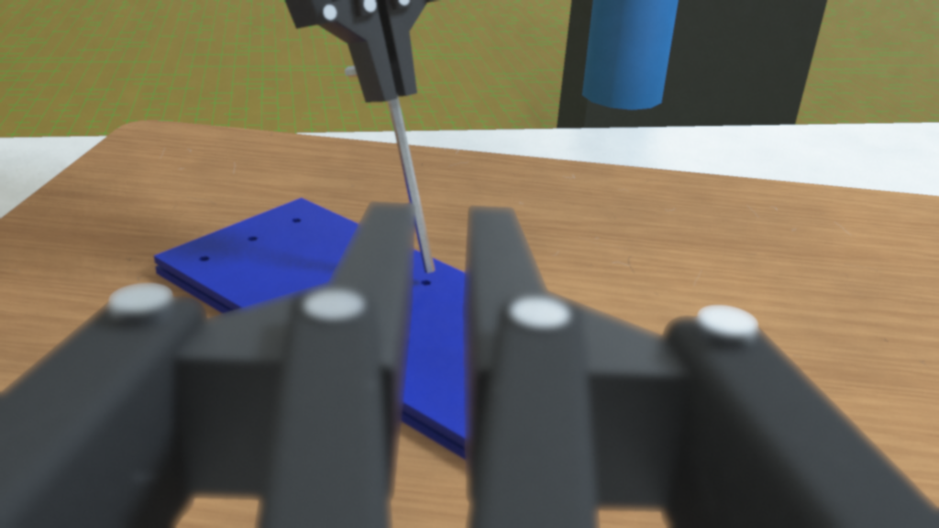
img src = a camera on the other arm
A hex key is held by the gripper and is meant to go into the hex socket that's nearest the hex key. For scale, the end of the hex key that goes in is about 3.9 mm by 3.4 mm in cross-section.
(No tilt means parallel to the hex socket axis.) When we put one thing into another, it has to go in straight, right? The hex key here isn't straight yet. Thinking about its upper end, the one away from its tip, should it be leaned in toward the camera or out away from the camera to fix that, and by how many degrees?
In toward the camera, 13 degrees.

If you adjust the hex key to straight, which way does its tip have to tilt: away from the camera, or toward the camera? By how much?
Away from the camera, 13 degrees

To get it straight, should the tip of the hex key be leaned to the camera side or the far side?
Lean it 13° to the far side.

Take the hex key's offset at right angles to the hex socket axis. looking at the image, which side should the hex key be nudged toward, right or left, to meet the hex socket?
left

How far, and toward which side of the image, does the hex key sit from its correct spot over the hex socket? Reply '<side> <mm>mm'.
right 1.3mm

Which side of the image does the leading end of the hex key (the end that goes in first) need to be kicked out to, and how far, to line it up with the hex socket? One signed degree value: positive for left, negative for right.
14°

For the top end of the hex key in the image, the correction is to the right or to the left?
right

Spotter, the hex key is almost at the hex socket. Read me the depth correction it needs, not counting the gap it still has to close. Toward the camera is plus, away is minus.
-1.1 mm

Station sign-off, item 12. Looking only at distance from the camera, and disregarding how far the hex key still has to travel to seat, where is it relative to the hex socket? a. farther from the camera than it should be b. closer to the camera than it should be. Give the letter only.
b

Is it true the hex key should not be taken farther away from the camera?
No
